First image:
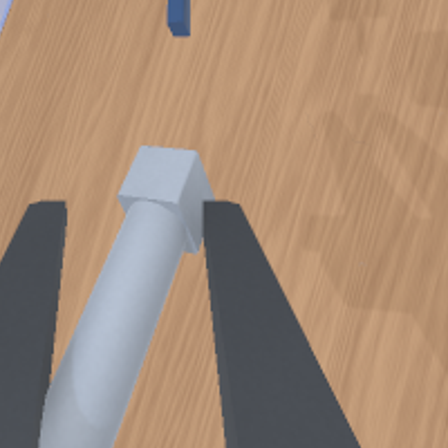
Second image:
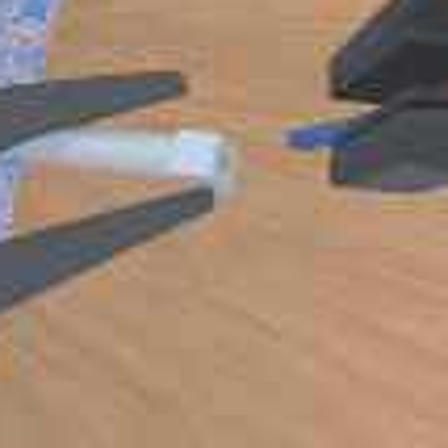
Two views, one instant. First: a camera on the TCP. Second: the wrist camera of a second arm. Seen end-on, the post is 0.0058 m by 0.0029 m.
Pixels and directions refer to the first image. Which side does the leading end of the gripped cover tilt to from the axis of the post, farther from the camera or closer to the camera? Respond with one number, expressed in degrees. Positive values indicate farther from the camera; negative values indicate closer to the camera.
21.3
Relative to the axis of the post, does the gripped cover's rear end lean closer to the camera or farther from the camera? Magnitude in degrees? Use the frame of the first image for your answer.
21.3° closer
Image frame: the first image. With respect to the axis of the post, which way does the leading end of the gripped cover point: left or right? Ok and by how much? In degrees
17.3° right
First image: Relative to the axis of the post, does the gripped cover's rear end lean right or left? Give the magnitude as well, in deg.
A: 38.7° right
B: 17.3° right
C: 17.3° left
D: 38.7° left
C
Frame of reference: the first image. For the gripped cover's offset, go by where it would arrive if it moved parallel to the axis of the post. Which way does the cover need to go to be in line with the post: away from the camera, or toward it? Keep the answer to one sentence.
It needs to go toward the camera.
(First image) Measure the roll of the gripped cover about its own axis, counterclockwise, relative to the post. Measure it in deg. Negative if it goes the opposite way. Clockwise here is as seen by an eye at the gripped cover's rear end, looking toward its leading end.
6.7
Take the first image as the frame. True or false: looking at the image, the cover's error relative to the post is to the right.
True
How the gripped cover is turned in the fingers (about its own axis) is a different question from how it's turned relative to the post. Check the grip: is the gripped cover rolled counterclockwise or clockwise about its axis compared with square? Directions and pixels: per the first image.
counterclockwise
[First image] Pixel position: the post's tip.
[178, 29]
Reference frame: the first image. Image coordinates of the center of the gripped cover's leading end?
[178, 173]
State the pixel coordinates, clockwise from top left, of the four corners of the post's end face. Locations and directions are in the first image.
[166, 22], [183, 21], [190, 36], [174, 37]
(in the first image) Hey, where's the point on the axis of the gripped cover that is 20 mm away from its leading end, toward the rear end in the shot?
[133, 286]
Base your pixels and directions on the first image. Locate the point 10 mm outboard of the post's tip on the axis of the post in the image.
[177, 84]
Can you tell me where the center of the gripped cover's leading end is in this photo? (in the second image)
[225, 164]
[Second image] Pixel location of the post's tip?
[297, 142]
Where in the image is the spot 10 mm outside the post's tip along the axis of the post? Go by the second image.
[260, 150]
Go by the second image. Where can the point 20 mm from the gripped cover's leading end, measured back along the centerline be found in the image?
[144, 153]
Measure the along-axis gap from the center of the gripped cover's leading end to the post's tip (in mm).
24
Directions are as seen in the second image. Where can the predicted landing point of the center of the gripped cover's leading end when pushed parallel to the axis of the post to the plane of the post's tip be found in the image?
[309, 144]
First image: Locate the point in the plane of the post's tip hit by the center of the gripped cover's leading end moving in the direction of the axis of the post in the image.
[182, 38]
